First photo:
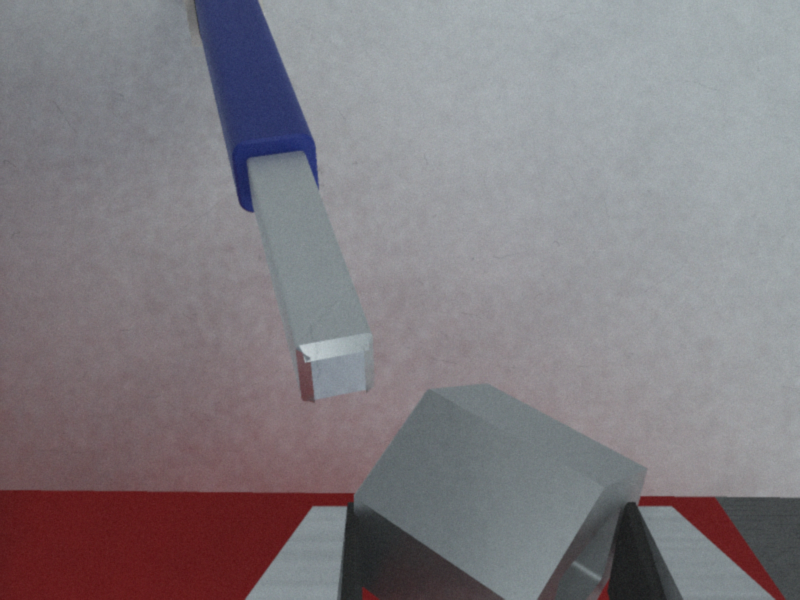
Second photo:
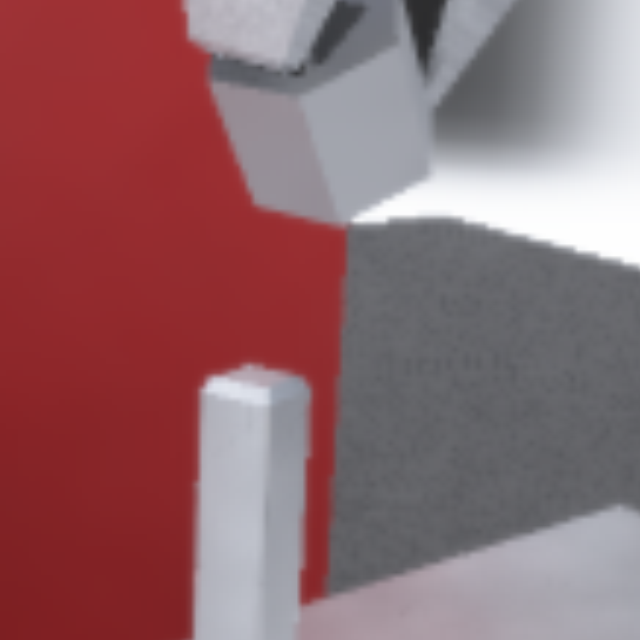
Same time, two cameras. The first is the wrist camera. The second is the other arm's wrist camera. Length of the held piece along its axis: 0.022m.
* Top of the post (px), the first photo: (338, 375)
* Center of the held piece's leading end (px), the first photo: (421, 477)
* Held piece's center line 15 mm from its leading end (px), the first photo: (525, 542)
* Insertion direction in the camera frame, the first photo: [-0.26, -0.60, 0.75]
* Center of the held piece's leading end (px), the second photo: (344, 158)
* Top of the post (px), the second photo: (256, 376)
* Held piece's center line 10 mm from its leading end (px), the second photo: (327, 103)
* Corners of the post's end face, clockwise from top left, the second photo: (209, 377), (247, 362), (303, 375), (266, 391)
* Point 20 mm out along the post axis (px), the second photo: (262, 249)
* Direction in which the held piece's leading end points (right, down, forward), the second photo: [0.23, 0.66, 0.72]
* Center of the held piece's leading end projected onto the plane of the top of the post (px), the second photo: (330, 402)
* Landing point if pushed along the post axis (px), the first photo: (356, 299)
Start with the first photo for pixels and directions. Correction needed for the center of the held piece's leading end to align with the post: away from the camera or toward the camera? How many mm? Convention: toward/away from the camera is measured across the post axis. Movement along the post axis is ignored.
Away, 14.3 mm
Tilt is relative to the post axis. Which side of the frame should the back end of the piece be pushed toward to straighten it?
Left
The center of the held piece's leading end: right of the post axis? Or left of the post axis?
Right
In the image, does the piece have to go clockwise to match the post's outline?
No.
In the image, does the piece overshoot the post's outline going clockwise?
Yes.
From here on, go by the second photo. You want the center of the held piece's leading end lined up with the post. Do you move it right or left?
Left
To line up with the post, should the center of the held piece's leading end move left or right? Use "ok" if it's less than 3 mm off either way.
Left
